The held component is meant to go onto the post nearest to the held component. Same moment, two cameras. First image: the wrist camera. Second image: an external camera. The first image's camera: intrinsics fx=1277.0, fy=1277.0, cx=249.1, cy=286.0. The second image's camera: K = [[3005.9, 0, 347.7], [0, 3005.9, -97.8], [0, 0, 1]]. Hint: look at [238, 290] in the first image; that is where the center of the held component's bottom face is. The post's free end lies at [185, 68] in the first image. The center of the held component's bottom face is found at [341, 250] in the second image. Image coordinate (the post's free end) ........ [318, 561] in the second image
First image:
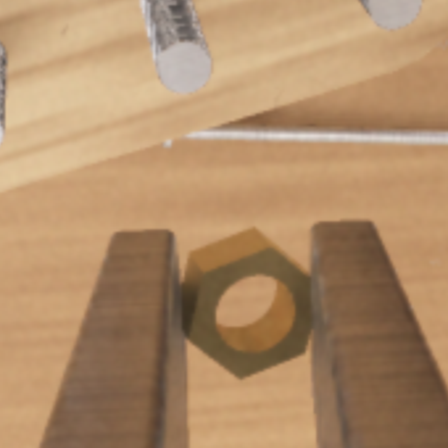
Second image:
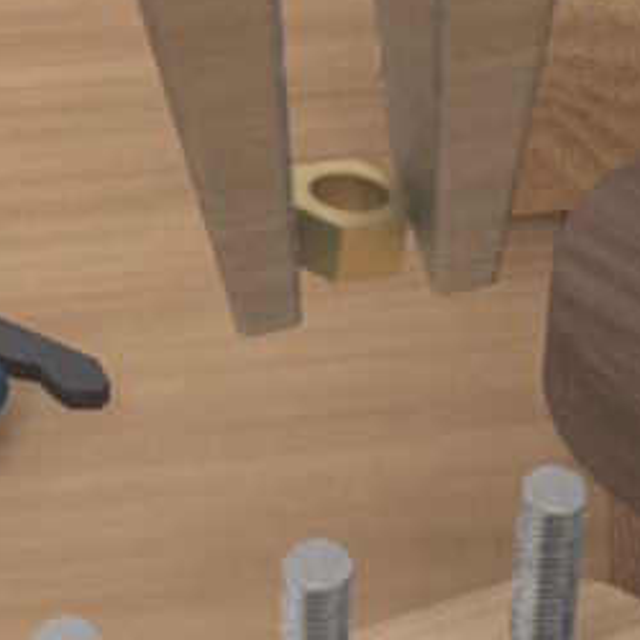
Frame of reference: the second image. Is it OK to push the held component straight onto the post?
No. Tilt the held component's back end 5° left and 11° closer to the camera, pivoting on its leading end. Shift the held component 1.0 mm left and 4.0 mm farther from the camera. Then guide it straight on.
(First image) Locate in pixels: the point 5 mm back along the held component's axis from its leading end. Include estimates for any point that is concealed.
[255, 313]
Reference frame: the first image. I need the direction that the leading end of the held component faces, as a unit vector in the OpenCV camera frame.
[-0.27, -0.35, 0.90]
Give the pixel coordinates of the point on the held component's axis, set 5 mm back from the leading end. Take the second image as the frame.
[349, 193]
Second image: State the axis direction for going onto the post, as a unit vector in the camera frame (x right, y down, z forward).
[-0.03, 0.83, 0.55]
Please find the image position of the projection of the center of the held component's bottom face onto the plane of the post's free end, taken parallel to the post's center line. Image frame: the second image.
[328, 597]
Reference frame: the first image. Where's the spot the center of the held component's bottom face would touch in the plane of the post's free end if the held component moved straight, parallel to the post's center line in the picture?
[188, 105]
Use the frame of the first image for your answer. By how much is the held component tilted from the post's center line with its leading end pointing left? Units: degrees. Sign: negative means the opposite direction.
9
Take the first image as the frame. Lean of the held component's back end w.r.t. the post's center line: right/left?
right
